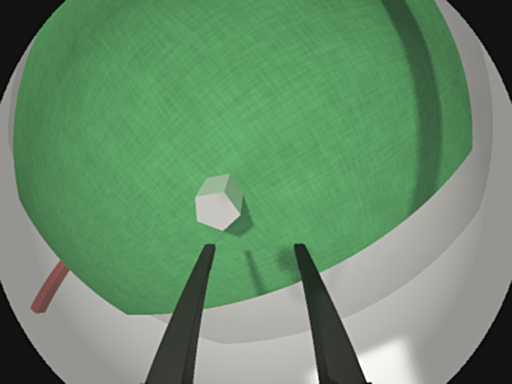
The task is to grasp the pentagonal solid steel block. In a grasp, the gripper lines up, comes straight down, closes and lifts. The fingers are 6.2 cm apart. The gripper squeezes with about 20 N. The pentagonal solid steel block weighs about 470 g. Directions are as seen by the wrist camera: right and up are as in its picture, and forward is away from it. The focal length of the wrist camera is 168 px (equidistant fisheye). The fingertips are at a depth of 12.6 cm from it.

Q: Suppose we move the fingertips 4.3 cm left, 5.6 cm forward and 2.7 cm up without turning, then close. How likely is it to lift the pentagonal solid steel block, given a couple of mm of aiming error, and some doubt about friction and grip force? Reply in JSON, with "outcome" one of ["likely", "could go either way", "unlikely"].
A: {"outcome": "could go either way"}
